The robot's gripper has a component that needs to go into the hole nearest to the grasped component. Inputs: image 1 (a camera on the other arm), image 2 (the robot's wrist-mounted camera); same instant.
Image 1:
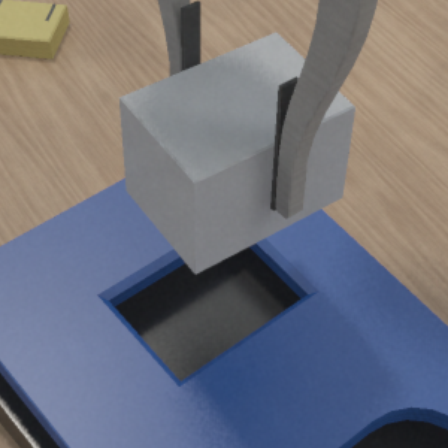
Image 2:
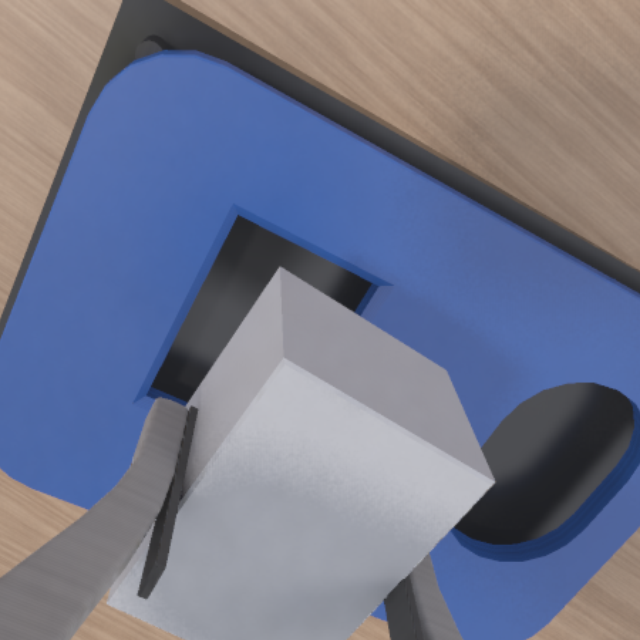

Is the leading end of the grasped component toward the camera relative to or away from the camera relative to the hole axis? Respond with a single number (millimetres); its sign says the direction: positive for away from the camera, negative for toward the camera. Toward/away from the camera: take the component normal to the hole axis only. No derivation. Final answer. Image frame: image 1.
3
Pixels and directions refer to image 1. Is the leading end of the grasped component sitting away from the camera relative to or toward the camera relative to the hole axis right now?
Away
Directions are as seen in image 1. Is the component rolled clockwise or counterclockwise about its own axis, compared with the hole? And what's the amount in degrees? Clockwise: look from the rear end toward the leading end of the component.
Clockwise, 5°
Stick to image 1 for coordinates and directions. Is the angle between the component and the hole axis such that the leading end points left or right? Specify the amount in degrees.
Right, 1°
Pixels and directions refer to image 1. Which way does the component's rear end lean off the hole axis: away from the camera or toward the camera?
Away
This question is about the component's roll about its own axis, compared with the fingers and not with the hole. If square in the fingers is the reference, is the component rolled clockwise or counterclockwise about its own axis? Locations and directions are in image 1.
Clockwise
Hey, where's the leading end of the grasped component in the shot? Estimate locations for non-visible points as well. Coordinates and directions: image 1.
(235, 195)
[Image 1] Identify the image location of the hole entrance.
(210, 293)
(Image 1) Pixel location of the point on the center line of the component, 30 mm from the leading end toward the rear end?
(238, 105)
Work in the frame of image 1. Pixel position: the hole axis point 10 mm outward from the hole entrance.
(211, 271)
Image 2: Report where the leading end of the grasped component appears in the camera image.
(286, 423)
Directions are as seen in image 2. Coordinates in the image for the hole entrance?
(258, 347)
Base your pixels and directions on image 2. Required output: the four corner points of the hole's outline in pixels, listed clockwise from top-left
(237, 217), (380, 290), (276, 456), (144, 400)
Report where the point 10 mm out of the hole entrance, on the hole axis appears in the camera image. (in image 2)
(260, 369)
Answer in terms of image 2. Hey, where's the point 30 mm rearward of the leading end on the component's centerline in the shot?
(291, 540)
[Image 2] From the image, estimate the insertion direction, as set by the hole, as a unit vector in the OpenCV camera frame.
[-0.04, -0.52, 0.85]
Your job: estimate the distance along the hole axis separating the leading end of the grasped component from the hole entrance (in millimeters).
38 mm
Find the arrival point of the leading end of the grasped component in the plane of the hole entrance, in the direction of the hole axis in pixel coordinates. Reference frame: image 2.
(276, 326)
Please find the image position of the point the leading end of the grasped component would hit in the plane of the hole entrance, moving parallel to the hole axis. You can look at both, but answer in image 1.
(228, 285)
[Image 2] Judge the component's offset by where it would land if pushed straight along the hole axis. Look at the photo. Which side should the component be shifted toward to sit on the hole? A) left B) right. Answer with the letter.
A
